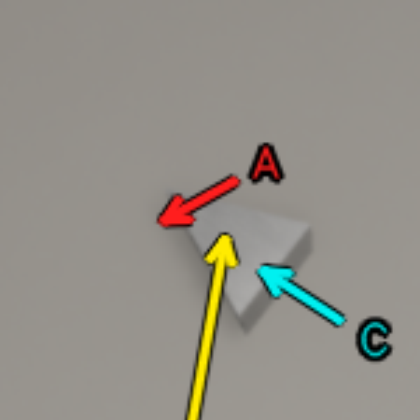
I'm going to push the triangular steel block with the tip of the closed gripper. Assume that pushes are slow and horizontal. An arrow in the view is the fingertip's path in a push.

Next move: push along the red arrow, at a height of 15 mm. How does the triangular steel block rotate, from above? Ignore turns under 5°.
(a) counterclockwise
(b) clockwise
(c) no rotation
a
